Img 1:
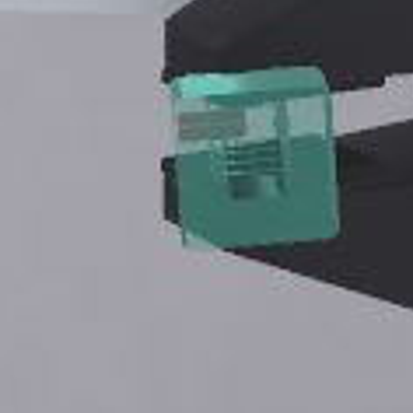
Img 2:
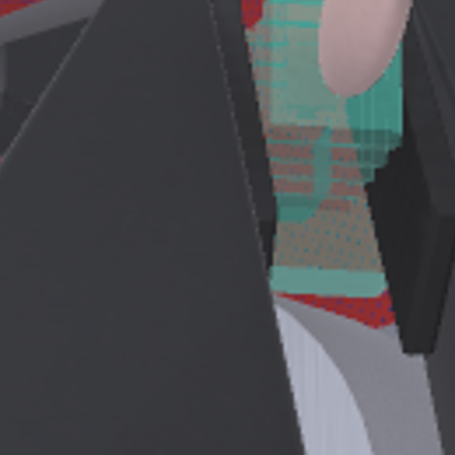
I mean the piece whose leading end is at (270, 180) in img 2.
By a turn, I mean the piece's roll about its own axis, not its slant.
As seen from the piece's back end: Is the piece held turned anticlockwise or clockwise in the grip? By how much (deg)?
5 deg clockwise

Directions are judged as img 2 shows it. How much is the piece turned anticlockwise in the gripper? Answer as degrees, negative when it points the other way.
-5

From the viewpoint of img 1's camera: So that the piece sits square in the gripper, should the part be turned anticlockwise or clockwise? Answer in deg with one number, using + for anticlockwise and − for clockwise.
-5

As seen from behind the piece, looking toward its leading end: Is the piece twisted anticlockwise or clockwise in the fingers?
Clockwise
